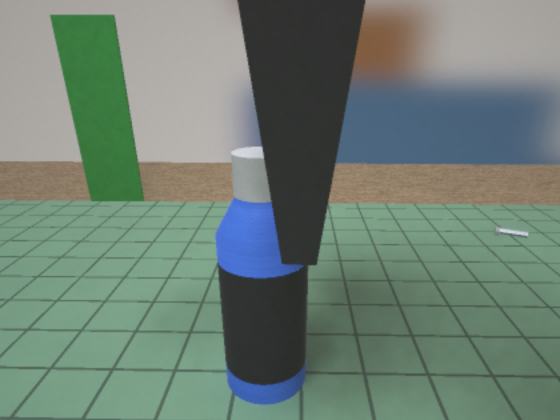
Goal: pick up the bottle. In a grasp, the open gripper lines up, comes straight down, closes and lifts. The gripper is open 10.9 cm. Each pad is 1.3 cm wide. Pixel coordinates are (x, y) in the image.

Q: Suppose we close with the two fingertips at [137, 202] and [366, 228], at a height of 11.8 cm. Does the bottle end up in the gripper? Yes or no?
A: No
